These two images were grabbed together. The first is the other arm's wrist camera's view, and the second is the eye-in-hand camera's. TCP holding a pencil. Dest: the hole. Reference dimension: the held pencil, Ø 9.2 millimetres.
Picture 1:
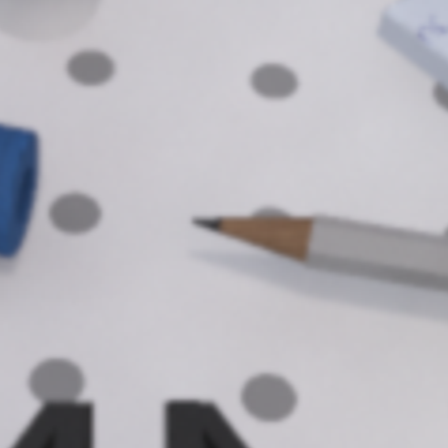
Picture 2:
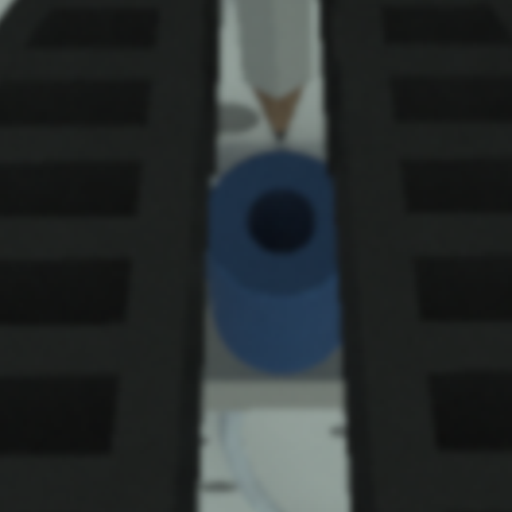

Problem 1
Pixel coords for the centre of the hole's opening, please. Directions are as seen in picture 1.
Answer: (24, 195)

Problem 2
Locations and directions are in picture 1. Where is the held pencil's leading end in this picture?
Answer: (191, 220)

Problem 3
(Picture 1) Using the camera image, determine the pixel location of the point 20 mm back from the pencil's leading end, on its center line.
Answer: (310, 240)

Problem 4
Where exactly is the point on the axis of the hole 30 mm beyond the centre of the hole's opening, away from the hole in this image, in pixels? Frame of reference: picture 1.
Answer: (197, 230)

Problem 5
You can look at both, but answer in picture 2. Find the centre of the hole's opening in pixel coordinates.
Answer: (281, 220)

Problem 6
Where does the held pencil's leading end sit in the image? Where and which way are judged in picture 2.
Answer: (280, 139)

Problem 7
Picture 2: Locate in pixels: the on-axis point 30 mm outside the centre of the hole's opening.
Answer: (280, 118)

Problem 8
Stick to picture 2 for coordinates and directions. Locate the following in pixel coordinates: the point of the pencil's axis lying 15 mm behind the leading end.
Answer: (278, 82)

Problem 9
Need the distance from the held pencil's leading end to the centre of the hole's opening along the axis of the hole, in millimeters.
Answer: 28.8

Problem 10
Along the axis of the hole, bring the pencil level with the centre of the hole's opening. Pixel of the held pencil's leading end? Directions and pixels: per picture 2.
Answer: (281, 235)

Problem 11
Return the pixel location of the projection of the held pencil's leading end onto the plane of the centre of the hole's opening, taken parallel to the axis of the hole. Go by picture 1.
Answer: (24, 186)

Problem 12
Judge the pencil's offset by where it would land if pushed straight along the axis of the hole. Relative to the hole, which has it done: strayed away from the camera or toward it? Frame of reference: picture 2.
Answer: toward
